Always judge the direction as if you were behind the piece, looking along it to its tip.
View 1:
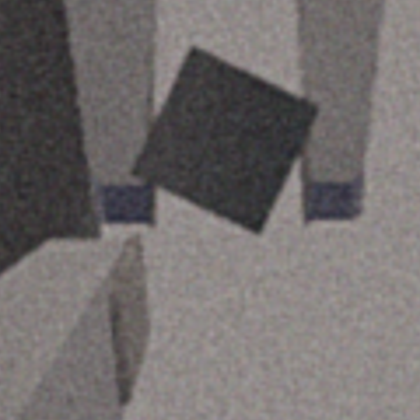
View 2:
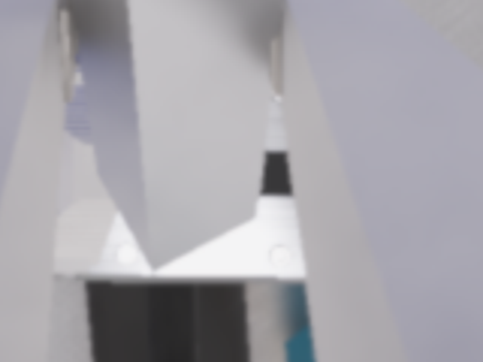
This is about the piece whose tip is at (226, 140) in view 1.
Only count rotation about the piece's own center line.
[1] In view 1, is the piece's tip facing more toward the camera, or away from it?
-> Toward
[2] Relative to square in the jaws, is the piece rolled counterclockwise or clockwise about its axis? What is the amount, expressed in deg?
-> Counterclockwise, 27°
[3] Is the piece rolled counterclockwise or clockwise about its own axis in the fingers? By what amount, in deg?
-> Counterclockwise, 27°
